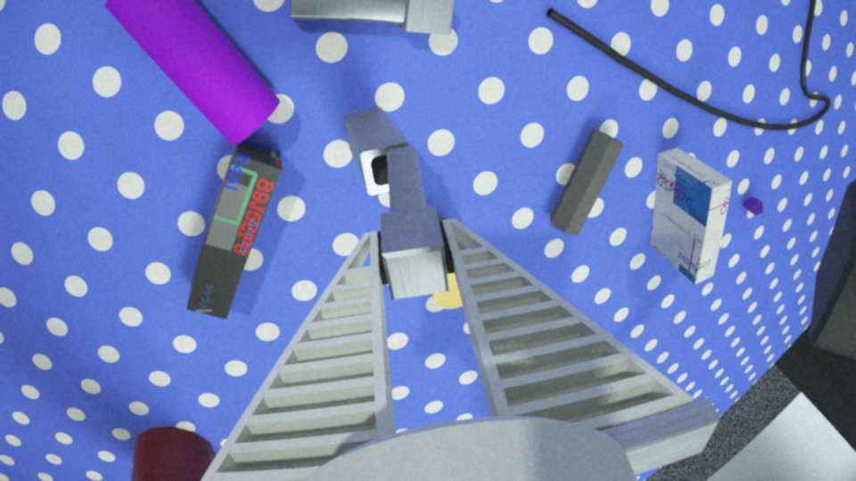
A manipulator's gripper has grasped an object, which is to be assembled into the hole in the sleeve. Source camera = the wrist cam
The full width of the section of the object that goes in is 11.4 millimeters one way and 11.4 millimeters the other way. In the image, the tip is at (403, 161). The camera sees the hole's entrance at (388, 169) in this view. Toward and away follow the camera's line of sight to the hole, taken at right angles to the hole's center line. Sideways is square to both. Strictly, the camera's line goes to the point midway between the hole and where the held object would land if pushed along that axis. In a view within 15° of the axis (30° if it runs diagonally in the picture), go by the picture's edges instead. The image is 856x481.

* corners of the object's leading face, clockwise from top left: (385, 149), (415, 145), (419, 171), (390, 176)
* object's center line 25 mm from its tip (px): (406, 192)
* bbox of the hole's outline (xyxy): [369, 150, 406, 187]
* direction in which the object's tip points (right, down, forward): [-0.10, -0.57, 0.81]
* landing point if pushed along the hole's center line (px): (400, 156)
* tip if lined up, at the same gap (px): (390, 173)
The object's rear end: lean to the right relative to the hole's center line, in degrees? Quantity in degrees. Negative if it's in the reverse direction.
-11
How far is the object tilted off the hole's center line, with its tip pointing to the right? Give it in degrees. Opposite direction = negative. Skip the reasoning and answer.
11
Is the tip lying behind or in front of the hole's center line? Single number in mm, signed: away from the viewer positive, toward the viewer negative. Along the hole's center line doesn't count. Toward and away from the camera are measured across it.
-1.9
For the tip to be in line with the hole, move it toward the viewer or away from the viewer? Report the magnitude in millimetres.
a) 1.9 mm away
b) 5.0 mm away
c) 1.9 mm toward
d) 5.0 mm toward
a
